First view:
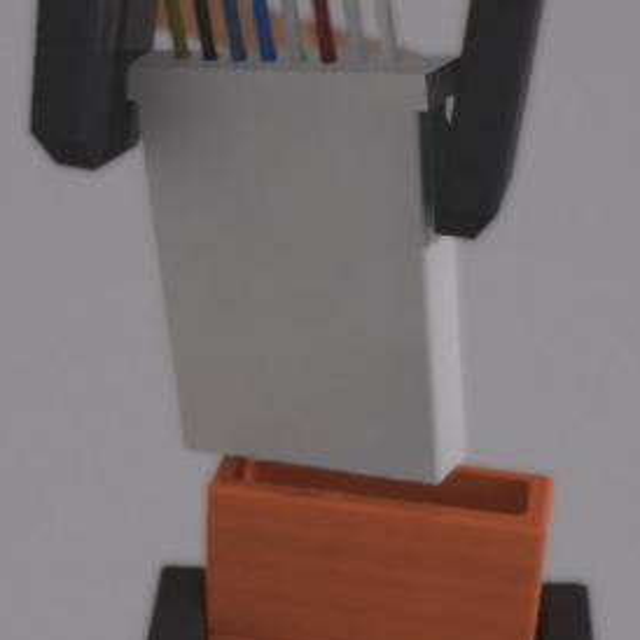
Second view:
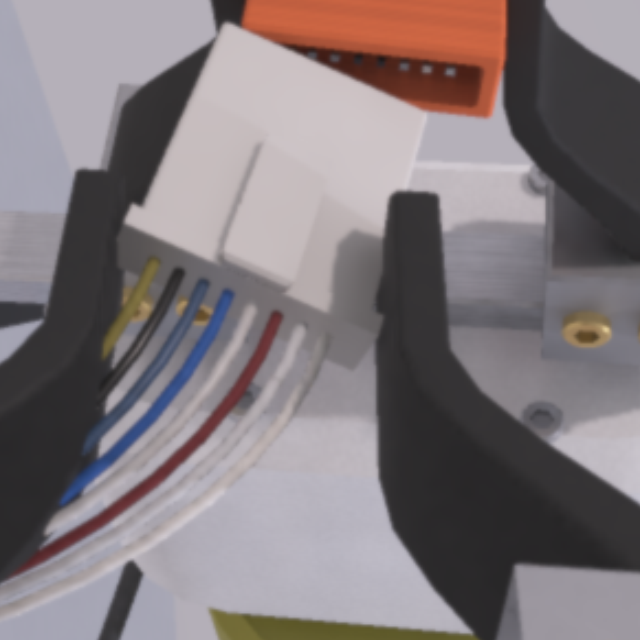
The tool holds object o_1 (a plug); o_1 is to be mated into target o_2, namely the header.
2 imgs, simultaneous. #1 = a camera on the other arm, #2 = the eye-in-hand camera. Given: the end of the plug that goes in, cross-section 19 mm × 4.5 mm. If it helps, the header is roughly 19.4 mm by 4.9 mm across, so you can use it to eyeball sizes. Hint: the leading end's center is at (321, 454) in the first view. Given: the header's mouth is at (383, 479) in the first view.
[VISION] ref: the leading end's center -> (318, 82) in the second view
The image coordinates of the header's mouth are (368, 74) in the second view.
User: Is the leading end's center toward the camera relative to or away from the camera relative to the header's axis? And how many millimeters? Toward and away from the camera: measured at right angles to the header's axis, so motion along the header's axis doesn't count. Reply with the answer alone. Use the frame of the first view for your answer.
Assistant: away, 0.3 mm
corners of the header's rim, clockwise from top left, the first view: (248, 445), (532, 480), (525, 516), (231, 478)
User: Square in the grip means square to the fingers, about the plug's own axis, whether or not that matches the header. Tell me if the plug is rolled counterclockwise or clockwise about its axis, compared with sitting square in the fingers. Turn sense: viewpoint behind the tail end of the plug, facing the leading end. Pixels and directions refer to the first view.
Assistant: clockwise
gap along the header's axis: 1.4 mm
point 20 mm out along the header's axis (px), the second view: (348, 249)
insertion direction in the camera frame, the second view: [0.13, -0.72, 0.68]
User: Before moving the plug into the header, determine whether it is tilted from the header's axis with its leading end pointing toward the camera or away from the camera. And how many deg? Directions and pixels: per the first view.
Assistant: toward, 3°
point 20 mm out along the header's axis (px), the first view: (402, 187)
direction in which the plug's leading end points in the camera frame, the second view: [0.26, -0.67, 0.69]
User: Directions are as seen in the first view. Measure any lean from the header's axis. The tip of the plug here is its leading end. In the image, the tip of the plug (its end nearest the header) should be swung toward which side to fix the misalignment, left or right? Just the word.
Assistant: left
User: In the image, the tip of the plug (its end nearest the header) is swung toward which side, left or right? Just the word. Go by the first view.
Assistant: right
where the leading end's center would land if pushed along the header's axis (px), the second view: (320, 71)
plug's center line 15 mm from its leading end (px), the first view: (300, 233)
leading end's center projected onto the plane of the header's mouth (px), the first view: (321, 474)
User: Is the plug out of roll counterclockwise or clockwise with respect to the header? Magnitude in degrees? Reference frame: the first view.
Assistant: clockwise, 16°
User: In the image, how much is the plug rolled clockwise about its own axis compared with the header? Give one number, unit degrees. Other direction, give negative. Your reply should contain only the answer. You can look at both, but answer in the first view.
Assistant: 16
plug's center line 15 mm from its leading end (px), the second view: (275, 202)
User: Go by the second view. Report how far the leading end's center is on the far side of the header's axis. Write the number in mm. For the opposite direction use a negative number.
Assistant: 0.3
